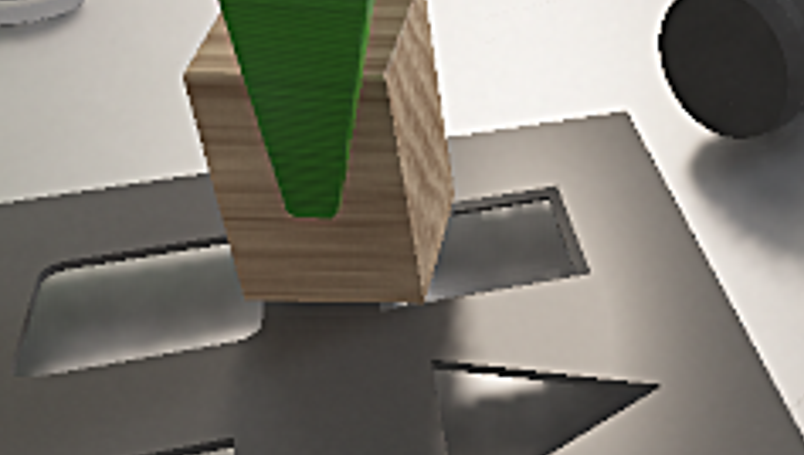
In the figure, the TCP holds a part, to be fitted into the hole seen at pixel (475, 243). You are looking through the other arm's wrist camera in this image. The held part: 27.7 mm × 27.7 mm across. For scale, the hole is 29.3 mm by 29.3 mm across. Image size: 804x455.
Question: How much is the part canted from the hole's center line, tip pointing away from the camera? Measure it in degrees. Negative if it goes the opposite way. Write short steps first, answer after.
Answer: If it were straight, the part would be seen about 62° from end-on
It's seen about 52° from end-on
Its upper end leans 62 - 52 = 10° closer to the camera, so its tip points farther from the camera
Answer: 10
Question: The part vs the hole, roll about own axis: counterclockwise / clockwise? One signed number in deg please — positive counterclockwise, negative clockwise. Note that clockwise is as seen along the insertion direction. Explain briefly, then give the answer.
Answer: Across its tip, its midline runs from (272, 245) to (437, 248)
Matched to the hole, that would run from (269, 261) to (438, 233)
So it's rolled about 17° clockwise
Answer: -17
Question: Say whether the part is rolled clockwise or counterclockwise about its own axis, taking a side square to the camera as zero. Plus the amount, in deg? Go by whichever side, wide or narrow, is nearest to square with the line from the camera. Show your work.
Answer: Across its tip, its midline runs from (272, 245) to (437, 248)
Square to the camera, that would run from (269, 263) to (438, 231)
So it's rolled about 20° clockwise
Answer: 20 degrees clockwise
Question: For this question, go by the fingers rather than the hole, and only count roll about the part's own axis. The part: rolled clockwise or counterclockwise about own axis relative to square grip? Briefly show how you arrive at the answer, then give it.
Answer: Across its tip, its midline runs from (272, 245) to (437, 248)
Square in the fingers, that would run from (271, 249) to (438, 244)
So it's rolled about 4° clockwise
Answer: clockwise
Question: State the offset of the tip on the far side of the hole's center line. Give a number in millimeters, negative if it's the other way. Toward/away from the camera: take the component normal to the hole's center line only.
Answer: -1.2
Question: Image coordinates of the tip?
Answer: (355, 247)
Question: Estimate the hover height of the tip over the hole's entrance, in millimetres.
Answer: 3.7
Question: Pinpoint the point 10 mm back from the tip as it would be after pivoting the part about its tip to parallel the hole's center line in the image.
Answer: (344, 193)
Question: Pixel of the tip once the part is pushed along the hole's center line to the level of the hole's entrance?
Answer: (359, 266)
